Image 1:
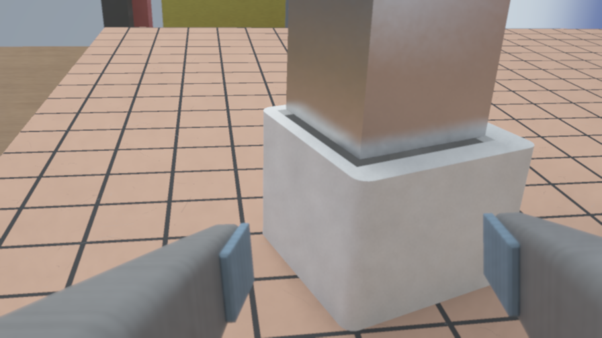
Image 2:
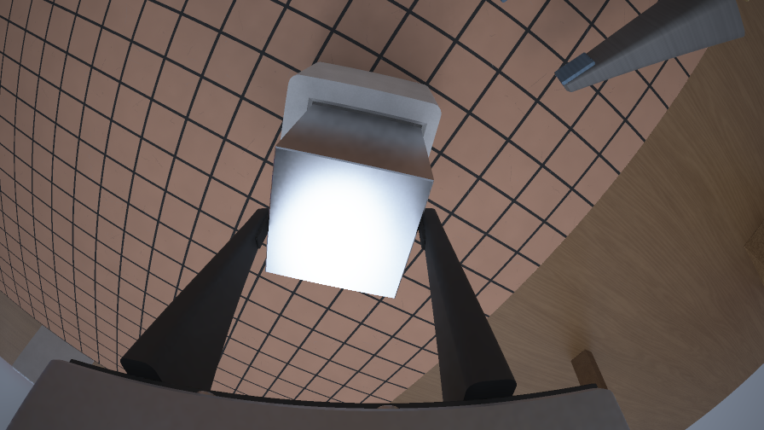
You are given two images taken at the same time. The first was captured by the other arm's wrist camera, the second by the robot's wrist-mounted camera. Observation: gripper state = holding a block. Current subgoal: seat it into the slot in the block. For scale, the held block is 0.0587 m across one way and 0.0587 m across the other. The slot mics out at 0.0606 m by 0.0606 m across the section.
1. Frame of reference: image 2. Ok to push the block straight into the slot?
Yes. It's lined up and straight, so guide it straight in.

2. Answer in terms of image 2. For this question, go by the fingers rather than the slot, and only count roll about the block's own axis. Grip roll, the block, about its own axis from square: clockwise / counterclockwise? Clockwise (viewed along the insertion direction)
clockwise
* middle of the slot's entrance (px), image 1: x=380, y=124
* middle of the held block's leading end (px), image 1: x=380, y=122
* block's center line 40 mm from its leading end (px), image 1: x=390, y=24
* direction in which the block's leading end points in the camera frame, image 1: [-0.03, 0.91, 0.42]
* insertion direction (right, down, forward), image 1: [-0.03, 0.91, 0.42]
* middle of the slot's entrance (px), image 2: x=356, y=164
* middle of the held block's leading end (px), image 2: x=356, y=164
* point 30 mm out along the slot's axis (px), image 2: x=350, y=187
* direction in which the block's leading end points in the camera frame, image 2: [0.03, -0.49, 0.87]
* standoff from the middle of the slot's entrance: 0.8 mm
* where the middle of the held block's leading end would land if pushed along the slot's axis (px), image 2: x=356, y=164
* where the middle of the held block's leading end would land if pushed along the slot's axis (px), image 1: x=380, y=124
